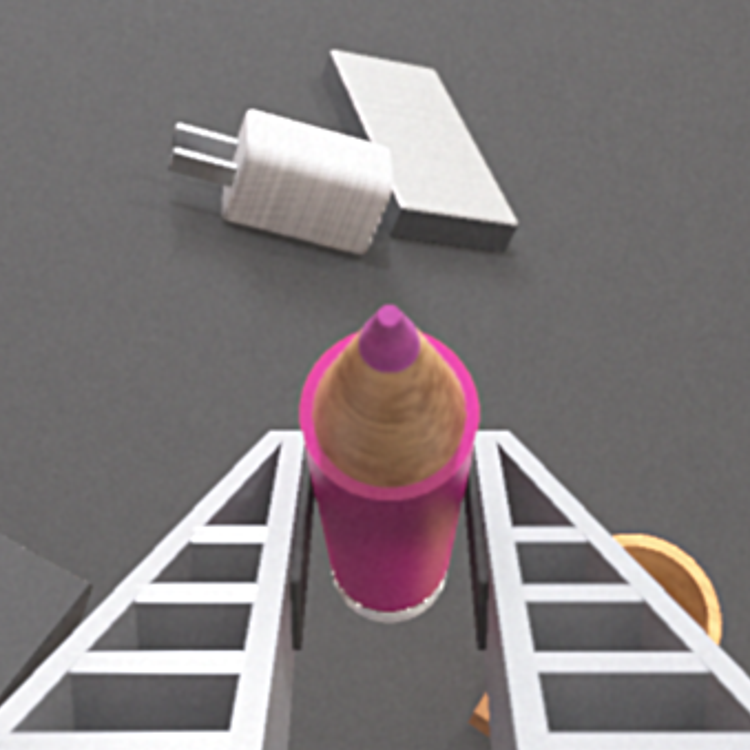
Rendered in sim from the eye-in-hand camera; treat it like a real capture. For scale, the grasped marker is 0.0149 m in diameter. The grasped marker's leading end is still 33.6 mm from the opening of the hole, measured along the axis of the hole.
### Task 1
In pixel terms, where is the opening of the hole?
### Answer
(638, 615)
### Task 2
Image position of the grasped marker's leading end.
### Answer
(389, 565)
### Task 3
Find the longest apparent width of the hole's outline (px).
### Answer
149
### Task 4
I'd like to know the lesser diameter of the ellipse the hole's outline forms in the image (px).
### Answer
136
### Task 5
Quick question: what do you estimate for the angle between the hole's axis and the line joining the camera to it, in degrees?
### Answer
17
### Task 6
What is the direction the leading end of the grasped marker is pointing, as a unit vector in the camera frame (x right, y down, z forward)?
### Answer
[0.00, 0.36, 0.93]
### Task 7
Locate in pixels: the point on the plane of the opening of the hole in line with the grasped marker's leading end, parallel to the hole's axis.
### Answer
(380, 623)
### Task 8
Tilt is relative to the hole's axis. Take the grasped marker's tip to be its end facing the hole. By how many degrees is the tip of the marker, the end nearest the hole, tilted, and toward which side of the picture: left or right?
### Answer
2° to the right
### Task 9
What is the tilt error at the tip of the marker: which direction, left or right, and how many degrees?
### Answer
Right, 2°
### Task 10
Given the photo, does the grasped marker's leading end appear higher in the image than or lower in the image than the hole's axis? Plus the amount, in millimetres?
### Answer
1.5 mm lower
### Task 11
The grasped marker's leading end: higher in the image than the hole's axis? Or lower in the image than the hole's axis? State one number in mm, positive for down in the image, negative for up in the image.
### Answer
1.5
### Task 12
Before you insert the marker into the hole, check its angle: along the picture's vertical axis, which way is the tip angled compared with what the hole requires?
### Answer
Up
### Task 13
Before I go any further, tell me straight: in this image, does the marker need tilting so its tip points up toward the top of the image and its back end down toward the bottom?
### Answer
No
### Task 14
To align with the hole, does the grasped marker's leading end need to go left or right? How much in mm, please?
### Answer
39.3 mm right
